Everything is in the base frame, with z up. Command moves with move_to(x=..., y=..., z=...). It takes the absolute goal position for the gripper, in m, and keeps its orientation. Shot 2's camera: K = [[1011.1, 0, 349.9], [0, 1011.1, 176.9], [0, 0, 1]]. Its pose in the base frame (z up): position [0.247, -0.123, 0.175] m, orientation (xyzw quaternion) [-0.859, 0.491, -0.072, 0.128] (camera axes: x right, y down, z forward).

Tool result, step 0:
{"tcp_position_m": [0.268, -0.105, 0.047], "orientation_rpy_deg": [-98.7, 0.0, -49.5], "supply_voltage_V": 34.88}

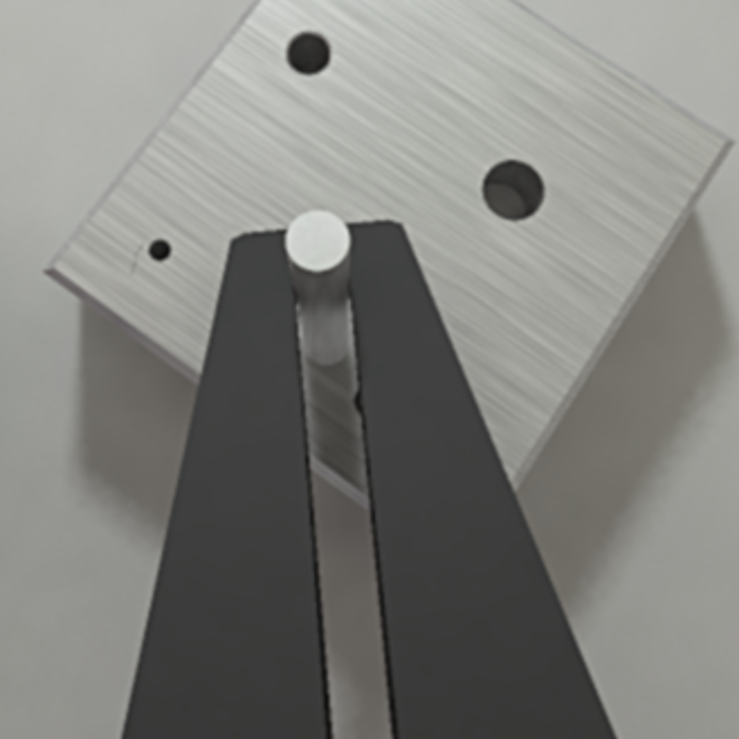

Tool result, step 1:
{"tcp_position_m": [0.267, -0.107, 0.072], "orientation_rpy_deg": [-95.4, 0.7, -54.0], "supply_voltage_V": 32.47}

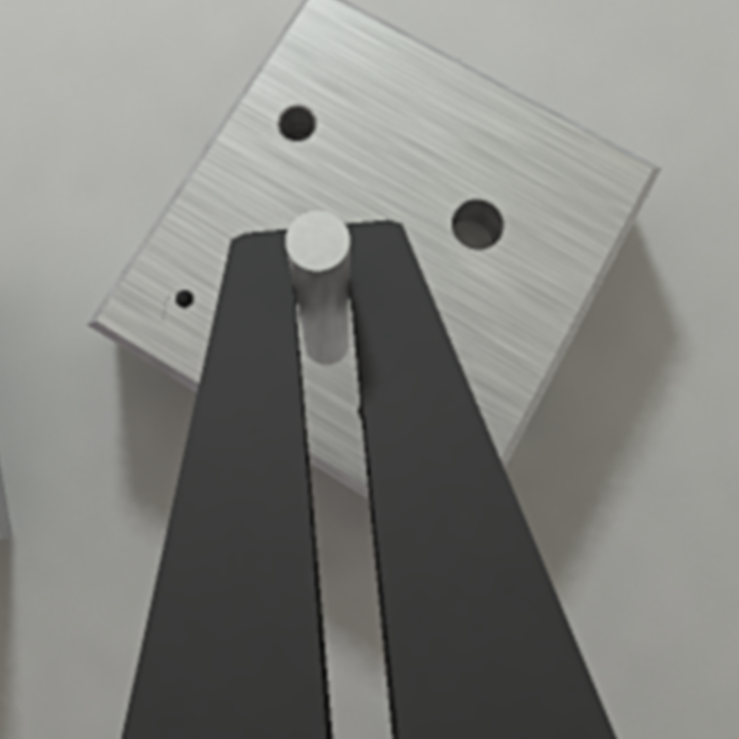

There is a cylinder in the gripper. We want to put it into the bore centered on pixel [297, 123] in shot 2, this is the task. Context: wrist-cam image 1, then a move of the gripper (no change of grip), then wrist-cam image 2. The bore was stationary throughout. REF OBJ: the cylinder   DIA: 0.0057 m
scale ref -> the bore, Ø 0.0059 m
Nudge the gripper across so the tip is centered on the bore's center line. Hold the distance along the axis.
move_to(x=0.297, y=-0.083, z=0.072)
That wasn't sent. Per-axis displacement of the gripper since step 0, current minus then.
[-0.001, -0.002, 0.025]
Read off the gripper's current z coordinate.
0.072 m
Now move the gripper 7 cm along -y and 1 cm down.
move_to(x=0.267, y=-0.177, z=0.062)
